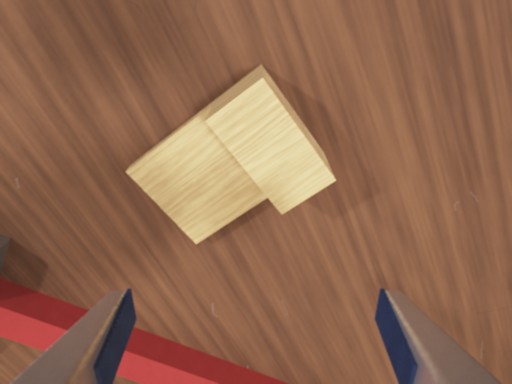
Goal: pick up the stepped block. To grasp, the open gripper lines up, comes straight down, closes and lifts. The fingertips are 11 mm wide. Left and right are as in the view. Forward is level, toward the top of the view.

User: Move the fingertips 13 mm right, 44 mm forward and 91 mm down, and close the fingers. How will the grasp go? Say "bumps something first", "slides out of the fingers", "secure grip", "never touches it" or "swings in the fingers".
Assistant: slides out of the fingers

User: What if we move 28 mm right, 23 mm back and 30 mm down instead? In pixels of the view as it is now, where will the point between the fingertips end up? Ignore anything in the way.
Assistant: (331, 293)

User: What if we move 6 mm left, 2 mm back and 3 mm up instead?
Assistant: (232, 316)

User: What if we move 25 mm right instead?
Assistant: (346, 303)

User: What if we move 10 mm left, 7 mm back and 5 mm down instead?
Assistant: (221, 311)

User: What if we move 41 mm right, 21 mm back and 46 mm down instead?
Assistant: (357, 264)

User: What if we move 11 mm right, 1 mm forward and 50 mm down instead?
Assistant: (284, 210)

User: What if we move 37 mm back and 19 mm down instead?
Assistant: (255, 344)
